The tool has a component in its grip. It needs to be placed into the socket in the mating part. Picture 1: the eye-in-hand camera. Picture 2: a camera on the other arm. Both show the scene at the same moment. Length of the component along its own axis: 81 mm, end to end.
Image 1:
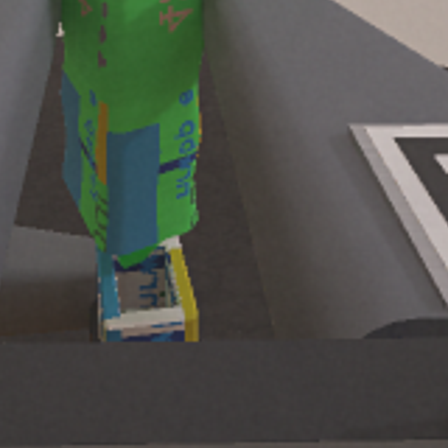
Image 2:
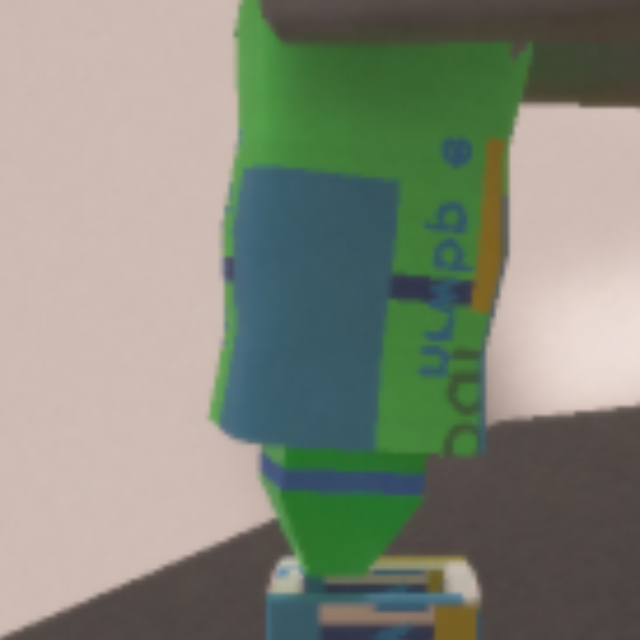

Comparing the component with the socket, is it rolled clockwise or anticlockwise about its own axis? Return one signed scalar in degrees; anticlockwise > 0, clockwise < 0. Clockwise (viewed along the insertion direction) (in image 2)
18

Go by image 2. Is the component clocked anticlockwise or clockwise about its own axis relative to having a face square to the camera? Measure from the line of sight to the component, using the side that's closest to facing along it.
Anticlockwise

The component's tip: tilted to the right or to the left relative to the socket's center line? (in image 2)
Left

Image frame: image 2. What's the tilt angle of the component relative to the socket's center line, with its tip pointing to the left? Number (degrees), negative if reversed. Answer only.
6

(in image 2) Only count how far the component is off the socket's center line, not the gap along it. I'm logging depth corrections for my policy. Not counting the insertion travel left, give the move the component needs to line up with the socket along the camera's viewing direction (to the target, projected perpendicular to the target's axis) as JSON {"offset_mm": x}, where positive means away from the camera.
{"offset_mm": 2.2}

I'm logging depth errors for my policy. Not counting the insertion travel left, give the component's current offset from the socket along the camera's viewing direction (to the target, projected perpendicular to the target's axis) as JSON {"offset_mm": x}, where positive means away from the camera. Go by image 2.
{"offset_mm": -2.2}
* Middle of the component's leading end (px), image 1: (126, 253)
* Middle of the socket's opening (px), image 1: (143, 275)
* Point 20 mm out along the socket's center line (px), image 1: (142, 161)
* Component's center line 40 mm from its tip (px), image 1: (128, 34)
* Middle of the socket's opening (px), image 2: (373, 577)
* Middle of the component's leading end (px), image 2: (331, 570)
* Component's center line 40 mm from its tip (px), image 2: (377, 74)
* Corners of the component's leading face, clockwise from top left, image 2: (299, 565), (352, 566), (363, 576), (308, 575)
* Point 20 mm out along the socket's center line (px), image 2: (373, 345)
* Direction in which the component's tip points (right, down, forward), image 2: [-0.10, 0.97, 0.21]
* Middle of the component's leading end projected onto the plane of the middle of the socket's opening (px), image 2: (331, 584)
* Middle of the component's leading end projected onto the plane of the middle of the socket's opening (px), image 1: (126, 260)
